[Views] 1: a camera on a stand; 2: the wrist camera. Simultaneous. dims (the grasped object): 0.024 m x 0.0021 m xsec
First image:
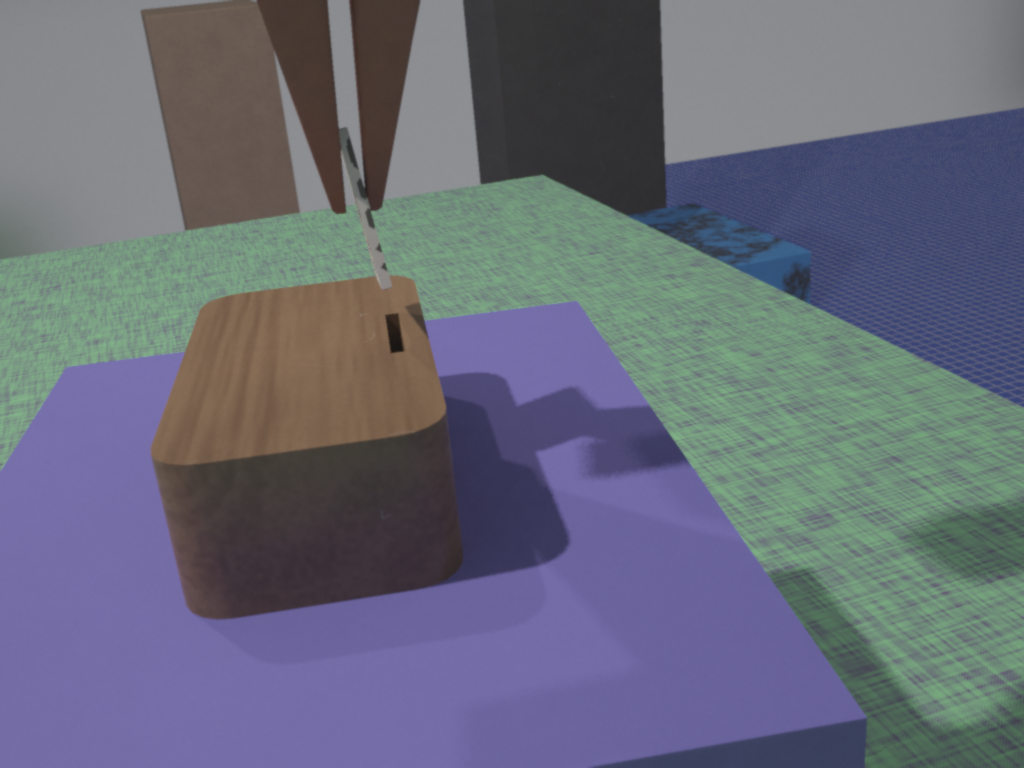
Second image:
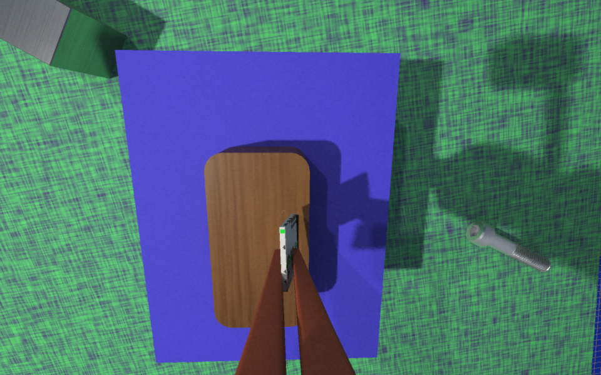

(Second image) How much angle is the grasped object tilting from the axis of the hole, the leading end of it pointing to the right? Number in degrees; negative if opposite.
+8
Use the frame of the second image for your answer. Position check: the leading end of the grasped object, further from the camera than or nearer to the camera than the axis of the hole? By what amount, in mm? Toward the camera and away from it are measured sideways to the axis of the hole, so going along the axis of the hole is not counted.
nearer, 3.9 mm
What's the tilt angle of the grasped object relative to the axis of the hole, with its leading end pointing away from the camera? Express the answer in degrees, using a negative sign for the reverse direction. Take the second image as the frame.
+10
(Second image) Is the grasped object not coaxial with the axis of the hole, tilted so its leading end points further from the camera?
yes
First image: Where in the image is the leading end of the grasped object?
[384, 282]
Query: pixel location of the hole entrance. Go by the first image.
[394, 332]
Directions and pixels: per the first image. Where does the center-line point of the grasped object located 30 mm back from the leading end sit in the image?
[343, 139]
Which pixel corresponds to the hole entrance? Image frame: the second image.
[295, 238]
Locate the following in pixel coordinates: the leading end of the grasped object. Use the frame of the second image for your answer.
[294, 238]
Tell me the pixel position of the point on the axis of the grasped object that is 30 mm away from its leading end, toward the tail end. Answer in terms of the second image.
[284, 258]
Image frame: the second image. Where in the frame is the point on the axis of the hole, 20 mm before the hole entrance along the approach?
[296, 256]
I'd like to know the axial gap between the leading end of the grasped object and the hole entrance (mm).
9.8 mm
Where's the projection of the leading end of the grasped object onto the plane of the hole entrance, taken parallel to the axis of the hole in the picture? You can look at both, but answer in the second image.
[294, 230]
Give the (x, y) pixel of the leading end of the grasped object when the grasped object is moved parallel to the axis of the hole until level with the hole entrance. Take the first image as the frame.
[390, 326]
